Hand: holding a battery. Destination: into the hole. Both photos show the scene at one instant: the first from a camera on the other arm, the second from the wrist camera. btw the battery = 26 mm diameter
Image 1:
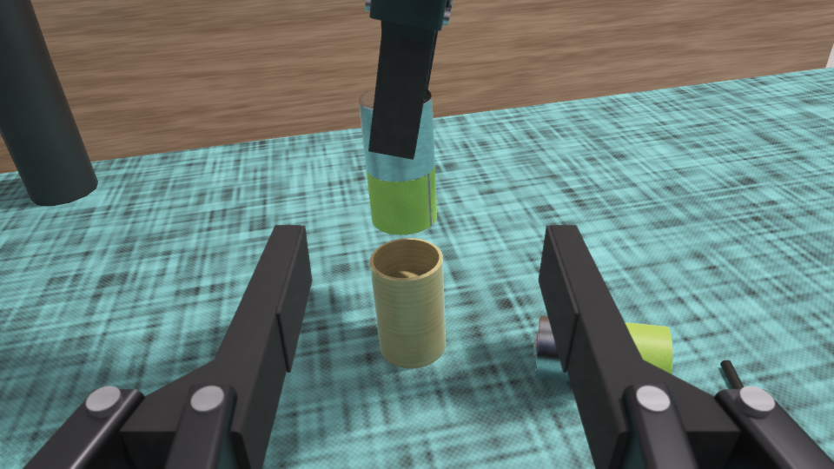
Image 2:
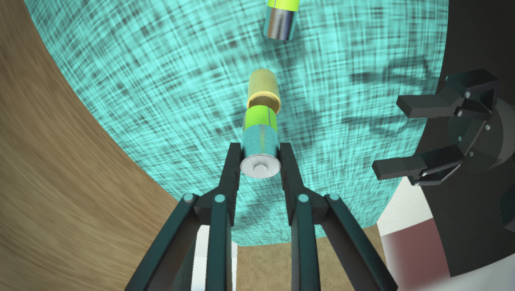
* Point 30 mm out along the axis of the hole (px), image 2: (265, 128)
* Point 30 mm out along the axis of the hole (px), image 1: (401, 193)
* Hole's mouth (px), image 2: (264, 106)
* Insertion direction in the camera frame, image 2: [0.00, -0.72, 0.69]
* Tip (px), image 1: (404, 217)
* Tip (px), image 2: (259, 118)
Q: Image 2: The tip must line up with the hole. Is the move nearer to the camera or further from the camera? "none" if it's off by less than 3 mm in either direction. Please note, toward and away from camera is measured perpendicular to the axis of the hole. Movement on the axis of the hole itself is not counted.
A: none
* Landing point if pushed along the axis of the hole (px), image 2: (259, 106)
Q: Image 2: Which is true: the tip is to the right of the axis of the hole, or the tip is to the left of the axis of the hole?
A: Left
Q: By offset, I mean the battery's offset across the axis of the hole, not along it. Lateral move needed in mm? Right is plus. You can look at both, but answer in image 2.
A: 3.8 mm
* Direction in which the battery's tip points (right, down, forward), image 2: [0.00, -0.72, 0.69]
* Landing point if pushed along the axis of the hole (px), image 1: (407, 252)
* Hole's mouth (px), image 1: (406, 257)
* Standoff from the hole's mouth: 16.9 mm
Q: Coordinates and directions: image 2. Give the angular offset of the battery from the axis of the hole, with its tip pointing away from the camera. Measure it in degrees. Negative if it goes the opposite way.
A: 0
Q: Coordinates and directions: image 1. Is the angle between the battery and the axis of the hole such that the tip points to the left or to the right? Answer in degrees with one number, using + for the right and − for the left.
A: 0
